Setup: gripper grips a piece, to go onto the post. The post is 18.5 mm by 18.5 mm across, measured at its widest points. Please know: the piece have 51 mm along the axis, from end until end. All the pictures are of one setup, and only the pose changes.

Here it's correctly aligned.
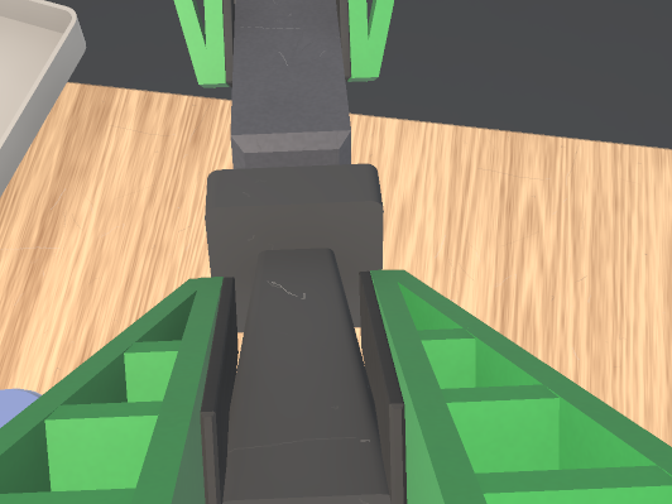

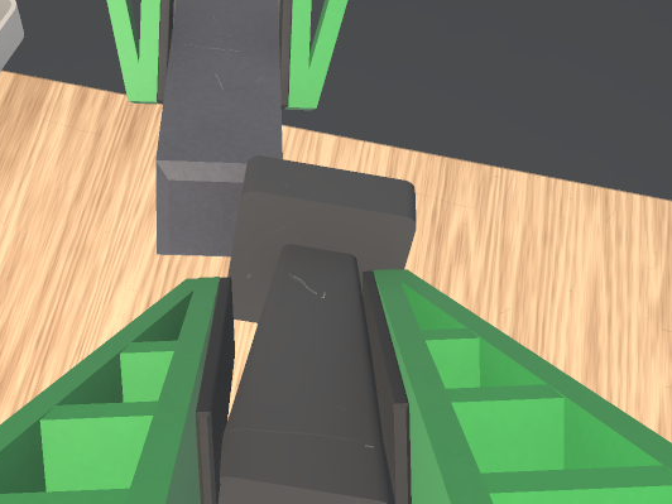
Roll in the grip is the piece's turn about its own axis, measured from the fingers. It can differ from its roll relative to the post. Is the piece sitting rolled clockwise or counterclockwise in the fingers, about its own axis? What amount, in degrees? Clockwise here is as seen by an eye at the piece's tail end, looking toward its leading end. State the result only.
clockwise, 11°
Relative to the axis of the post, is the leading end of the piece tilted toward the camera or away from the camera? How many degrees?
away, 2°
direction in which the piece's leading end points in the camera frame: [0.07, -0.56, 0.83]

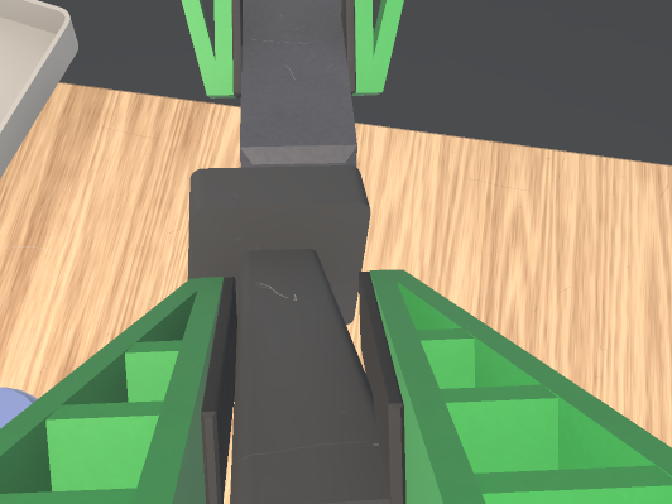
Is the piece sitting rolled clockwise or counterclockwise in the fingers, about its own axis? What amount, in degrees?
clockwise, 6°
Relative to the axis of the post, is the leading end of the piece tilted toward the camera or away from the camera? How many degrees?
toward, 2°
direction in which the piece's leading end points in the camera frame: [-0.13, -0.60, 0.79]

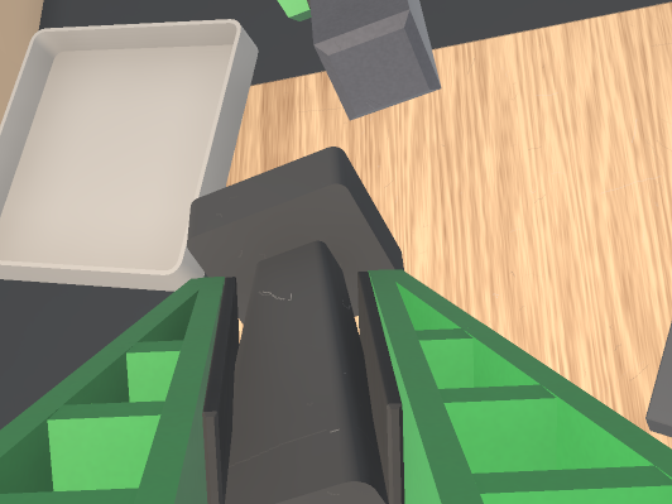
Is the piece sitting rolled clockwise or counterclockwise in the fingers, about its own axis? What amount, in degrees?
counterclockwise, 24°
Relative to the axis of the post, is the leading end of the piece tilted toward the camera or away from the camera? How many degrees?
0°
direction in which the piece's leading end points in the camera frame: [-0.02, -0.59, 0.81]
